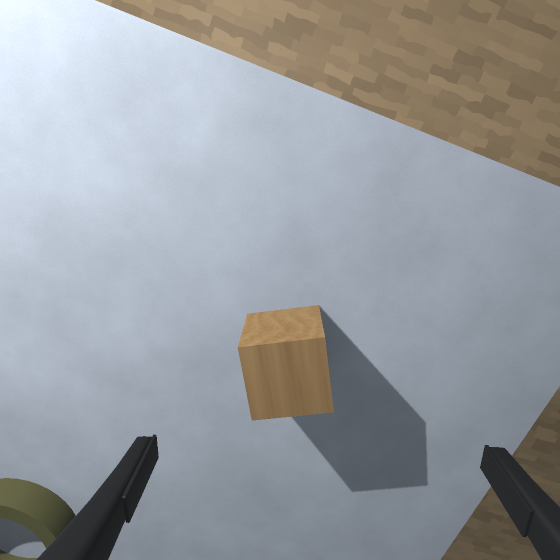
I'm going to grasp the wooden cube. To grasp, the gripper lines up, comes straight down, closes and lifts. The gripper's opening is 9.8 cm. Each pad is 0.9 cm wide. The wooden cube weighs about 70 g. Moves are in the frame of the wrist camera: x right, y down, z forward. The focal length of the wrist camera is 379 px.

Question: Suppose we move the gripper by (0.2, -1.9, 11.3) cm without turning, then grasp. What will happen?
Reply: It's held firmly, and lifts cleanly.

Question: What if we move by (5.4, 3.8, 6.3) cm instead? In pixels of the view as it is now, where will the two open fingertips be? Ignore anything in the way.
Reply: (314, 467) and (525, 473)

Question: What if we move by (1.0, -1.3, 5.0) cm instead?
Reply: (218, 367) and (444, 372)

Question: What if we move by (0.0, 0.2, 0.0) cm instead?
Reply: (156, 451) and (480, 462)

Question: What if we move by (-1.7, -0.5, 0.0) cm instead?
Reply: (101, 430) and (424, 440)

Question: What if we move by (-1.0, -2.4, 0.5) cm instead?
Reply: (129, 364) and (440, 372)

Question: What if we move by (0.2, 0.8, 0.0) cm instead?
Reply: (163, 472) and (488, 483)

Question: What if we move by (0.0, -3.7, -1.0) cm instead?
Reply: (147, 327) and (500, 336)
